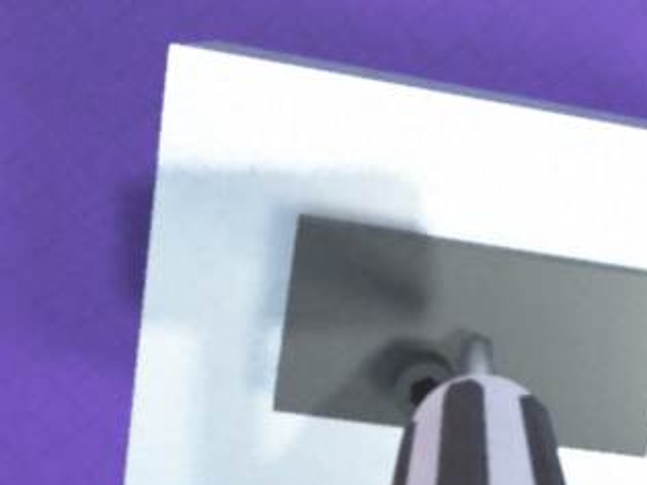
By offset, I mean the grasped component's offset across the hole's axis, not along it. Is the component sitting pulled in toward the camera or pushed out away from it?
Pulled in toward the camera, 9.9 mm.
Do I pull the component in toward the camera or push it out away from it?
Push it out away from the camera, 9.9 mm.
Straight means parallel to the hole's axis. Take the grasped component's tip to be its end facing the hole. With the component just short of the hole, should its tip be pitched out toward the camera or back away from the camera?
Out toward the camera
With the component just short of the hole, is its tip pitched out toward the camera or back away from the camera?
Back away from the camera
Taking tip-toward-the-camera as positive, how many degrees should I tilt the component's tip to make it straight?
4.8 degrees
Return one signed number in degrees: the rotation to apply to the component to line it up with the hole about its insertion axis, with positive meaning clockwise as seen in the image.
16.1
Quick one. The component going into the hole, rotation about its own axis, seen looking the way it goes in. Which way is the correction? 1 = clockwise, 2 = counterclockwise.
1
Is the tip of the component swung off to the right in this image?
Yes.
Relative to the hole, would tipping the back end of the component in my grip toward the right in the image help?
Yes
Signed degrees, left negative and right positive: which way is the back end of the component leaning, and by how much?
-4.1°
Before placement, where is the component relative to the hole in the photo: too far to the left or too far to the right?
It's too far to the right.
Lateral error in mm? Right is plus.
12.9 mm
